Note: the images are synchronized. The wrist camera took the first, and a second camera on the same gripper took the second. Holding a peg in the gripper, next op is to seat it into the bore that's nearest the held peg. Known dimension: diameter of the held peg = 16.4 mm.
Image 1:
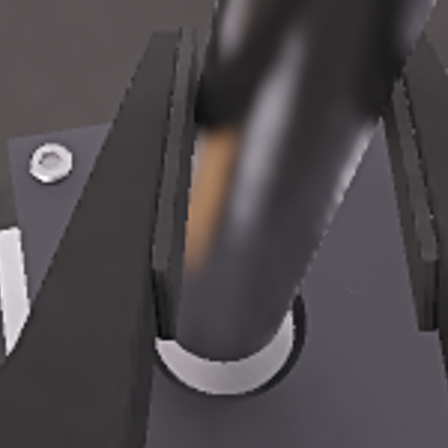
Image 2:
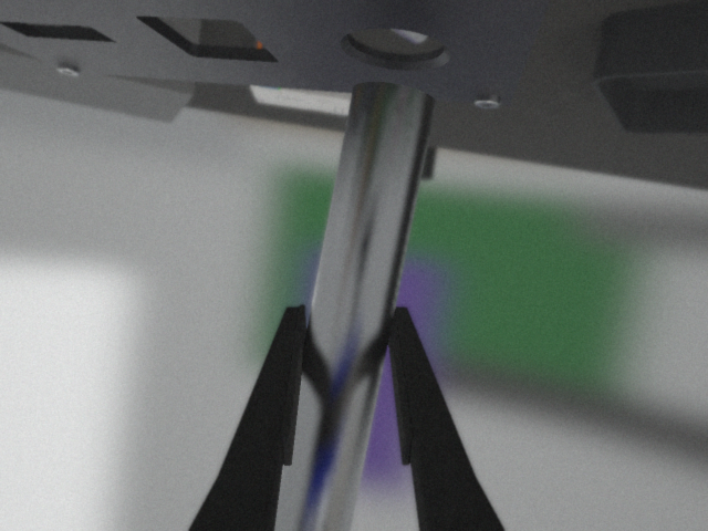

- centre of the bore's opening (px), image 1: [225, 319]
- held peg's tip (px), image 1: [221, 296]
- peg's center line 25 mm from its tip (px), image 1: [251, 209]
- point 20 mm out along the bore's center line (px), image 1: [237, 254]
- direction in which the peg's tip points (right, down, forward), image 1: [-0.16, 0.58, 0.80]
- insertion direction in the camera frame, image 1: [-0.10, 0.60, 0.80]
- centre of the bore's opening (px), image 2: [395, 51]
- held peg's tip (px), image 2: [394, 97]
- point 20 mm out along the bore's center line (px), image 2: [380, 156]
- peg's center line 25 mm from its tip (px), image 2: [369, 224]
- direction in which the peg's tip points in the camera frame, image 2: [0.19, -0.98, -0.06]
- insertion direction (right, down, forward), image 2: [0.13, -0.99, -0.08]
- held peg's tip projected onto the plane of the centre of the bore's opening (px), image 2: [400, 51]
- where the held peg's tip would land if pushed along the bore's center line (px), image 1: [217, 322]

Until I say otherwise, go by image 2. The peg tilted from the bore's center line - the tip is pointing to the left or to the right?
right

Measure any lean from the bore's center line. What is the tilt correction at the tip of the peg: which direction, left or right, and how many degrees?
Left, 3°

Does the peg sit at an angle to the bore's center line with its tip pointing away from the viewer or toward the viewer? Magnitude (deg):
1 deg away

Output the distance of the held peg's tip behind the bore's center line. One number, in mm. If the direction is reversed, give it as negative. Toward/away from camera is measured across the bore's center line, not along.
-0.4

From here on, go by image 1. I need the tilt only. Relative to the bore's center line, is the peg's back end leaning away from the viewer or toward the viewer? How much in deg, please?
1 deg toward
